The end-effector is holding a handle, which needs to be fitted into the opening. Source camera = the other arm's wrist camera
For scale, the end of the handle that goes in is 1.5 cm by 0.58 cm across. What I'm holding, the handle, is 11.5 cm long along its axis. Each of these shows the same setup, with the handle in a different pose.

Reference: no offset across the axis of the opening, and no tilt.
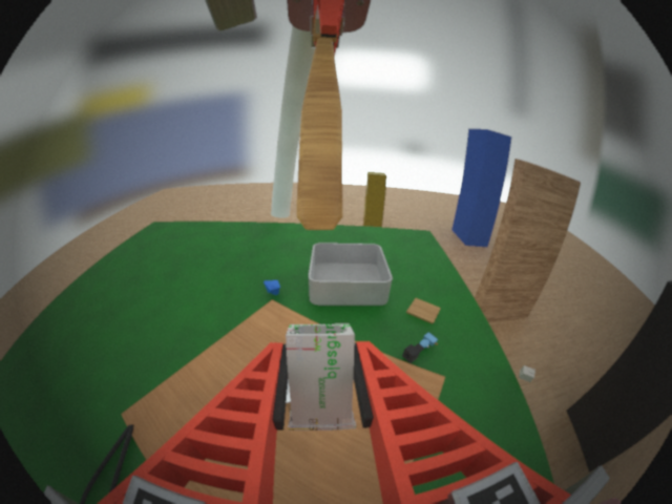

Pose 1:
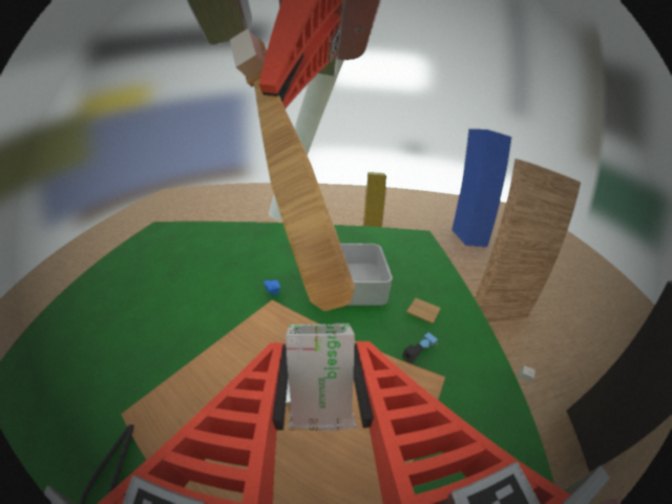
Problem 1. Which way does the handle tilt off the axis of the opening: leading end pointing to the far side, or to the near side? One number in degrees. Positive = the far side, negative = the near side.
0.5
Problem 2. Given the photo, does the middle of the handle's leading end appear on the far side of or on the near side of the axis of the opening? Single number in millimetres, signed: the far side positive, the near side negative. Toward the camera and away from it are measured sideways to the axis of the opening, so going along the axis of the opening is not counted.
-2.9

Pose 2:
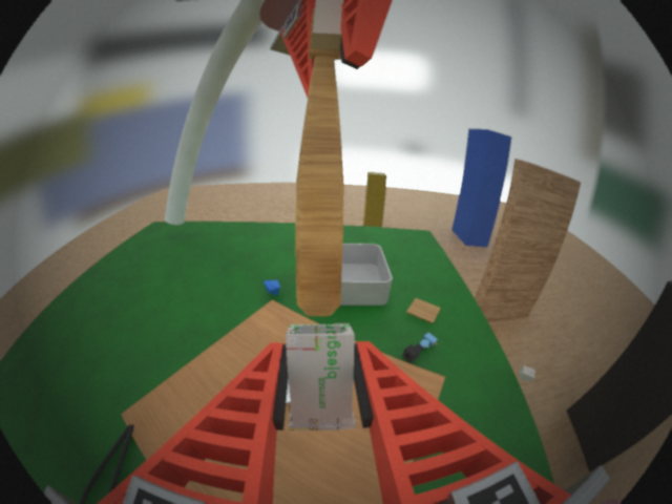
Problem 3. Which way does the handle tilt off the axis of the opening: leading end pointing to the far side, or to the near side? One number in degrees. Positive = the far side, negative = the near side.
13.0
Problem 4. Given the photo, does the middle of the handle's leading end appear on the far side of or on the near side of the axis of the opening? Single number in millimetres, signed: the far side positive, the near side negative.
4.9

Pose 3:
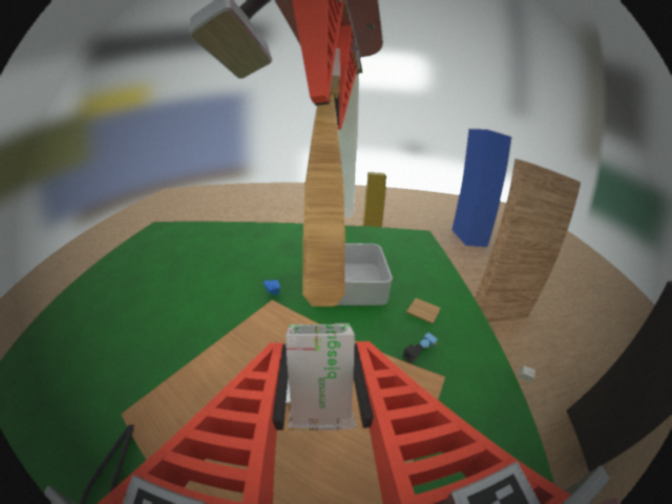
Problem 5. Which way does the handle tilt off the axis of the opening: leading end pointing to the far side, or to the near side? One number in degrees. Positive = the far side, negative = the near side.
-3.4
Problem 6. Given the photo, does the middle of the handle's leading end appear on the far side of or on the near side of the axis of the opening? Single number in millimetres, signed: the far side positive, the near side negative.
7.8

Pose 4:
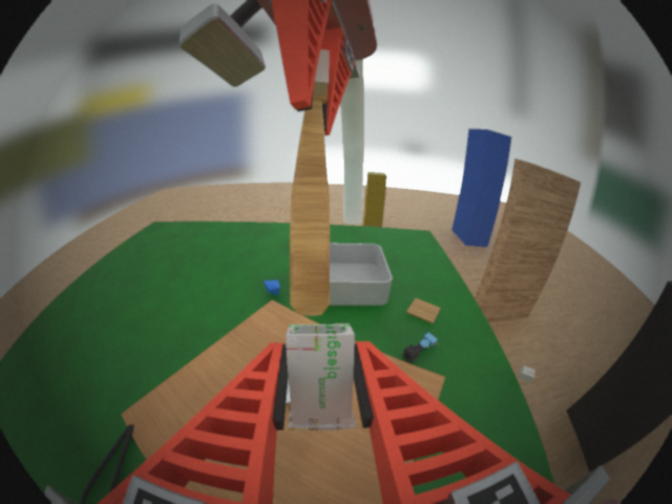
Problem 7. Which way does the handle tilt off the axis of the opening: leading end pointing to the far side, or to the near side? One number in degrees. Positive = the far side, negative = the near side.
1.4
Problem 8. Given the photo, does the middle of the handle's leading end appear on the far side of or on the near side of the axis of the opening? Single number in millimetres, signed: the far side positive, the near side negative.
14.0
